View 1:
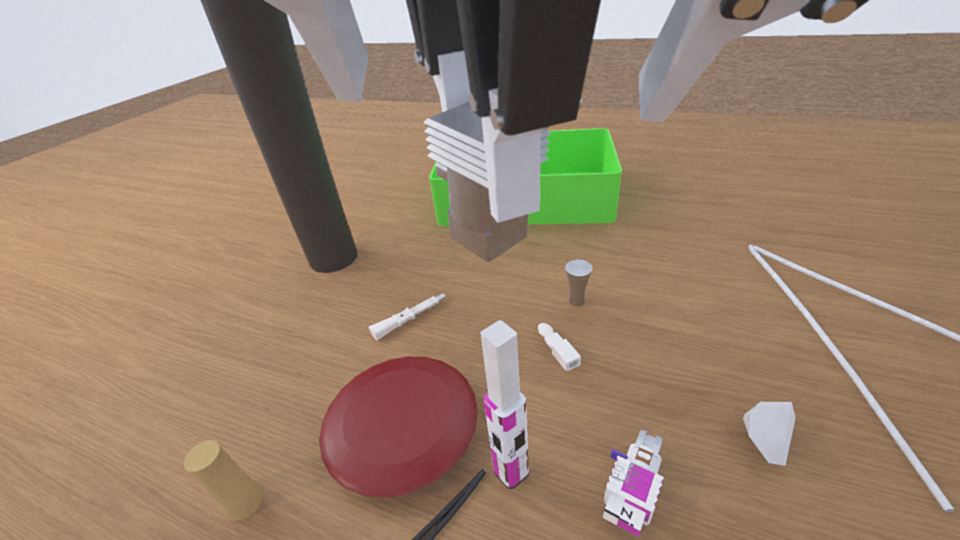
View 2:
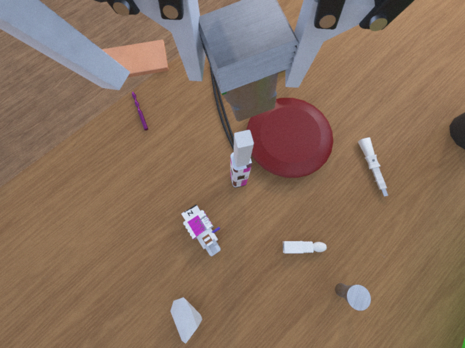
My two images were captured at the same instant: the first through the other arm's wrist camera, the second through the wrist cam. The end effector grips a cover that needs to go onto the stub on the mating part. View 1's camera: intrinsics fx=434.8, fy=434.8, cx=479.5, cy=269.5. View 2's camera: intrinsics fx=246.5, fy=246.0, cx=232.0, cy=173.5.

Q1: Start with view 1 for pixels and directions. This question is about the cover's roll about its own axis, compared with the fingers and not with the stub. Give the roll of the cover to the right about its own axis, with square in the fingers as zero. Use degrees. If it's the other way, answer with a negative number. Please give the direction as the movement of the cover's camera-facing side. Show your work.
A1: Across its lower end, its midline runs from (467, 249) to (508, 224)
Square in the fingers, that would run from (461, 243) to (514, 230)
So it's rolled about 24° to the right
Final answer: 24

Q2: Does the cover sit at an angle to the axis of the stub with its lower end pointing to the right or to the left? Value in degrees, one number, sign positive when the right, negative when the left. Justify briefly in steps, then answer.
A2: Lower end at (488, 236)
20 mm back along its center line: (487, 193)
If it were straight, that would be at (484, 190)
The difference has a component of 3.4 px to the right
At about 2.77 px/mm, that's 3.4 / 2.77 = 1.2 mm
Its top leans asin(1.2 / 20) = 3° that way, so its lower end points to the left
Final answer: -3

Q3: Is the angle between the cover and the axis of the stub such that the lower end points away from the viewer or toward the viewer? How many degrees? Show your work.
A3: If it were straight, the cover would be seen about 57° from end-on
It's seen about 51° from end-on
Its top leans 57 - 51 = 6° toward the viewer, so its lower end points away from the viewer
Final answer: away, 6 degrees

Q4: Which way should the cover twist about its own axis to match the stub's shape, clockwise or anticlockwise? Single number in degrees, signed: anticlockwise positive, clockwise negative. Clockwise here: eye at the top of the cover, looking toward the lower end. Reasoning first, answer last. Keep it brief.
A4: Across its lower end, its midline runs from (467, 249) to (508, 224)
Matched to the stub, that would run from (465, 248) to (510, 225)
So it's rolled about 6° anticlockwise
Final answer: -6
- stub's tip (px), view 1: (498, 333)
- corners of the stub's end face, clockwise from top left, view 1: (479, 332), (500, 319), (517, 333), (496, 347)
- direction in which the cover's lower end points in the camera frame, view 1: [0.03, 0.73, 0.68]
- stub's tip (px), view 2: (243, 138)
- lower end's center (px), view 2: (249, 98)
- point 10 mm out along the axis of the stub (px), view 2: (244, 133)
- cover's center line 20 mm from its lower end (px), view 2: (247, 75)
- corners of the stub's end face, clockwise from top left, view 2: (233, 133), (249, 129), (254, 144), (237, 148)
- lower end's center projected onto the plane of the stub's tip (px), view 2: (244, 138)
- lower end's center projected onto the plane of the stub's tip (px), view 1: (497, 333)
